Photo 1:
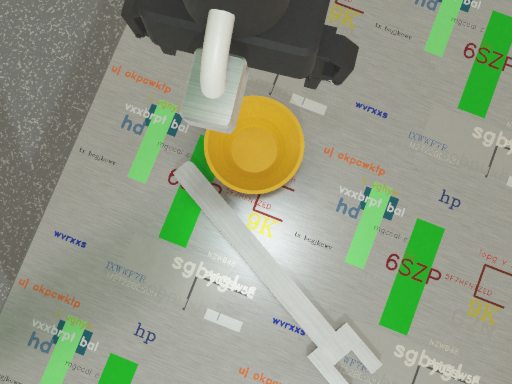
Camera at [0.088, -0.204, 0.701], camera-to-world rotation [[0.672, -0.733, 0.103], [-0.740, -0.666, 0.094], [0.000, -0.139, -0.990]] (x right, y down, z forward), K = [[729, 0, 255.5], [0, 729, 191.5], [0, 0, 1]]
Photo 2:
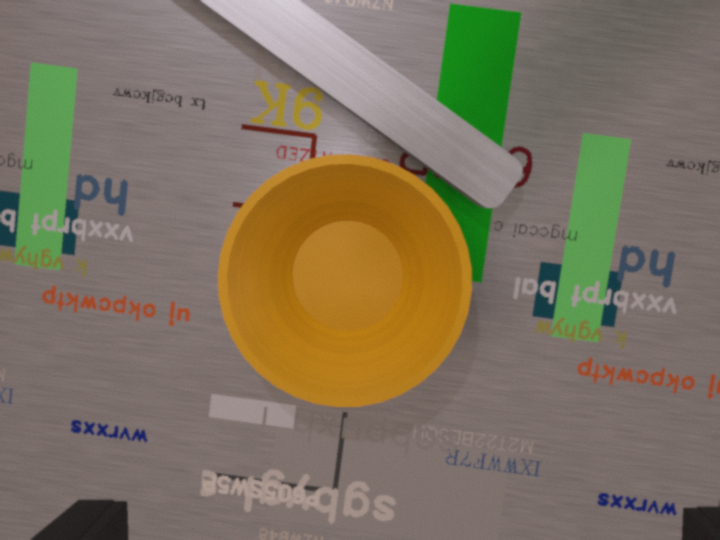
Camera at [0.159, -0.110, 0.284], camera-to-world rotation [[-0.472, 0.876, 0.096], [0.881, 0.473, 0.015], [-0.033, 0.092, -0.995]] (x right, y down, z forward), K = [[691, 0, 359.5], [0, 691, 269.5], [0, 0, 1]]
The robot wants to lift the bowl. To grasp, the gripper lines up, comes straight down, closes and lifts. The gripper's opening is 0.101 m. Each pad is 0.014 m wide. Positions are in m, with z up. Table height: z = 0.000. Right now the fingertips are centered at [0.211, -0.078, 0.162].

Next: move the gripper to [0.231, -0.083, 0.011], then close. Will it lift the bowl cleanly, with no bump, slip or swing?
No.

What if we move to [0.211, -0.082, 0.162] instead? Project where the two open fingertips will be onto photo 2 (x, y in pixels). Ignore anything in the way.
[112, 528] and [663, 534]

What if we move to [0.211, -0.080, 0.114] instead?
[190, 444] and [591, 447]

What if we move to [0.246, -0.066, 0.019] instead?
[248, 454] and [504, 457]

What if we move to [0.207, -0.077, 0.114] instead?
[208, 435] and [608, 438]

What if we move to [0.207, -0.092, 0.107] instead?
[167, 401] and [553, 403]
